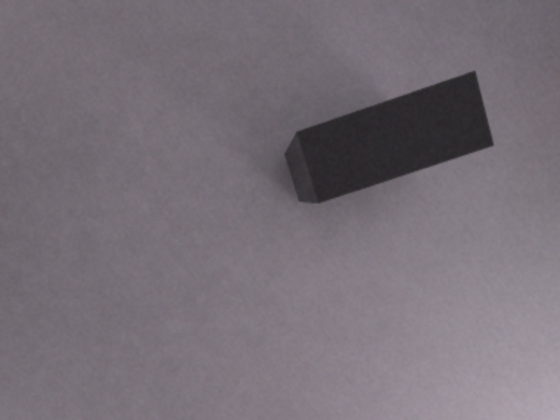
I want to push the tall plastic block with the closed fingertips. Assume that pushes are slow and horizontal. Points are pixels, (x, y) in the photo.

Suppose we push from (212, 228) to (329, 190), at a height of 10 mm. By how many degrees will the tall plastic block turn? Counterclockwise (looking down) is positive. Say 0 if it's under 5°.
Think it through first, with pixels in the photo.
In the photo, it goes mostly right.
The center of mass is at (367, 150). Projected to the push's height, it's at (352, 157).
The push's line passes below the center of mass.
Pushing right, below the center of mass, turns it counterclockwise.
Answer: 18
